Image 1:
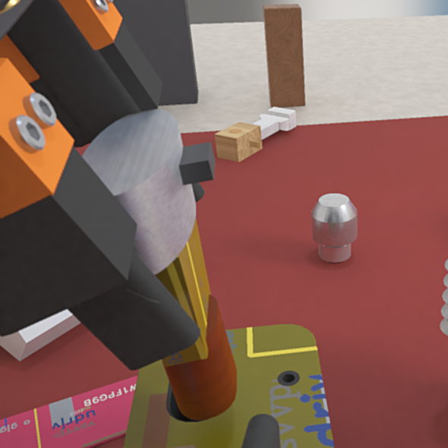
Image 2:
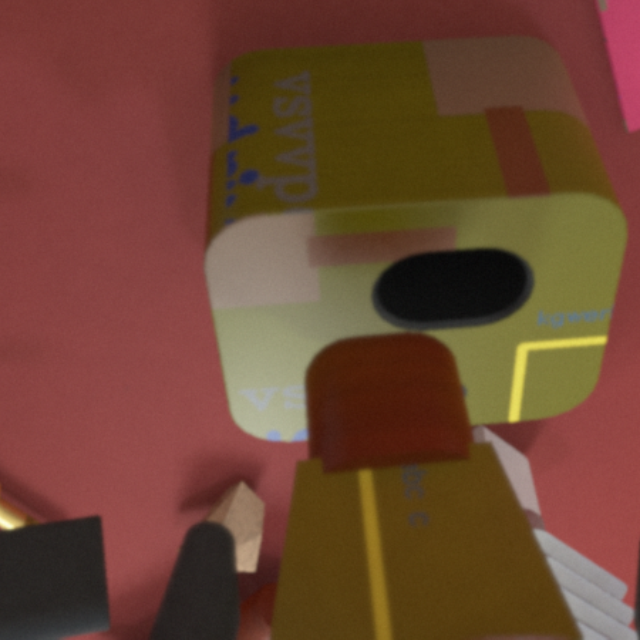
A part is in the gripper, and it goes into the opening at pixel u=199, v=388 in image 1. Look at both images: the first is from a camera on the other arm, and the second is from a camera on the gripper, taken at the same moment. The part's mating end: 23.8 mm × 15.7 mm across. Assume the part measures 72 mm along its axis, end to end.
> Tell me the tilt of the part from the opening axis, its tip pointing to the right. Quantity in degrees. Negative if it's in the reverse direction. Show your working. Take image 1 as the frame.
Tip at [209, 389]
50 mm back along its center line: [159, 233]
If it were straight, that would be at [185, 230]
The difference has a component of 26.3 px to the left
At about 4.41 px/mm, that's 26.3 / 4.41 = 6.0 mm
Its tail end leans asin(6.0 / 50) = 7° that way, so its tip points to the right
Final answer: 7
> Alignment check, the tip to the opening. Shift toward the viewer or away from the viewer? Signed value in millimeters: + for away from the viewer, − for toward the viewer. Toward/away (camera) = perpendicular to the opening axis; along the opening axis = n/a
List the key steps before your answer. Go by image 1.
Image 1: tip at [209, 389], opening at [199, 388]
Image 2: tip at [380, 369], opening at [453, 290]
Let g be the gap along the axis, d the offset away from image 1's camera, and s the offset to the right in image 1
s ≈ 2.7 mm
In image 1 it looks -0.7 mm out along the axis: 0.74 g + 0.67 d - 0.01 s = -0.7
In image 2 it looks -13.5 mm across the axis (right is positive): 1.0 d - 0.02 s = -13.5
Solving: g = 11.3 mm, d = -13.4 mm
Final answer: 13.4
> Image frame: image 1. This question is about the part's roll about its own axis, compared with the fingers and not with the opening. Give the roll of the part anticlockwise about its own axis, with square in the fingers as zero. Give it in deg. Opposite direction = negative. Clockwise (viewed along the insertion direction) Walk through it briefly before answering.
Across its tip, its midline runs from [182, 394] to [236, 383]
Square in the fingers, that would run from [182, 394] to [236, 383]
So it's rolled about 0°
Final answer: 0
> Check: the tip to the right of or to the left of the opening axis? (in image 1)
right
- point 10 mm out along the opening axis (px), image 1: [195, 363]
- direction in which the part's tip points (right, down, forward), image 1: [0.12, 0.87, 0.49]
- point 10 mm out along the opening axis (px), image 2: [462, 337]
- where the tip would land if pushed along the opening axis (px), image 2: [374, 316]
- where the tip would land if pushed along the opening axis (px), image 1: [213, 418]
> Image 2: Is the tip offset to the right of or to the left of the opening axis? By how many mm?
left, 13.4 mm
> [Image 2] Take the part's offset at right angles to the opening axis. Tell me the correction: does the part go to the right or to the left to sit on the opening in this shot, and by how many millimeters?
To the right, 13.4 millimeters
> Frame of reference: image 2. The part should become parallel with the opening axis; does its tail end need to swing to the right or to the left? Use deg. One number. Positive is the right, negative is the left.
-1
